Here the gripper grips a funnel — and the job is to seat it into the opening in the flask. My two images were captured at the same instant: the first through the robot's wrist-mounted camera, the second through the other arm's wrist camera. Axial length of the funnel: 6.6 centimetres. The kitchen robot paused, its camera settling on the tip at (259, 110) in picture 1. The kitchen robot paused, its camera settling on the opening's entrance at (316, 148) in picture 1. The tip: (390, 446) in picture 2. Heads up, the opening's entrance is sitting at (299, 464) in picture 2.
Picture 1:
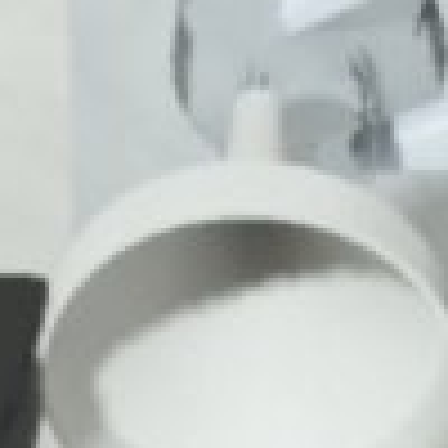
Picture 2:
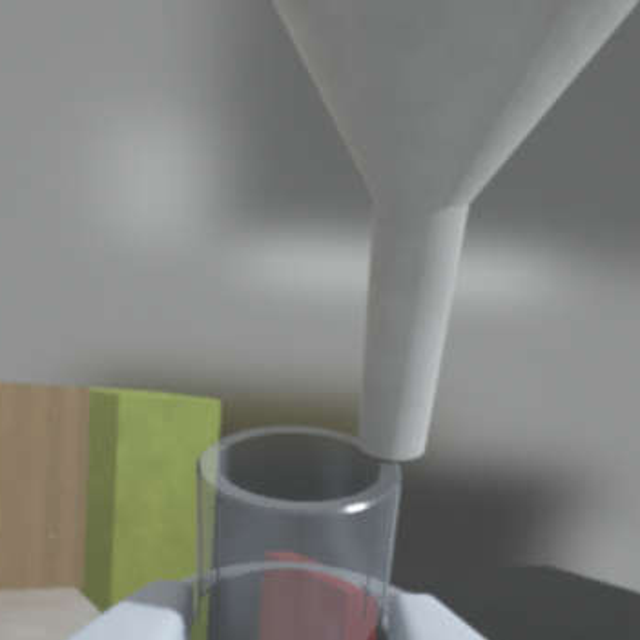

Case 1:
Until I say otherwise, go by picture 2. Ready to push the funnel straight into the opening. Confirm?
No. Move the funnel 10 mm left and 5 mm closer to the camera. Then slide it straight in.
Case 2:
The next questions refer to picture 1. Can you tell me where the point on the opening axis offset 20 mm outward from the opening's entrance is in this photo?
(322, 218)
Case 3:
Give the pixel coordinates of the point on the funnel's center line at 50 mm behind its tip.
(252, 305)
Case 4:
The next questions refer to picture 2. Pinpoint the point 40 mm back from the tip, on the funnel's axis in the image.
(439, 46)
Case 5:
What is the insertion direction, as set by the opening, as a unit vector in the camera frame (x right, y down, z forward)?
[-0.05, 0.86, 0.50]
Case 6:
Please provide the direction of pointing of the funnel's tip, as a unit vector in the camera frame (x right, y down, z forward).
[-0.06, 0.88, 0.48]
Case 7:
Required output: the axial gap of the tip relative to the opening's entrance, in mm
1 mm
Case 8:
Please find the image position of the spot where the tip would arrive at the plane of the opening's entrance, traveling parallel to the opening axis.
(390, 451)
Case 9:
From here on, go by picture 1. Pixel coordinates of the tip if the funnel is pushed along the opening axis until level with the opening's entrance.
(259, 108)
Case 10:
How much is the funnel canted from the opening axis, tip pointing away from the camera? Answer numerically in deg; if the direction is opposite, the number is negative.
0
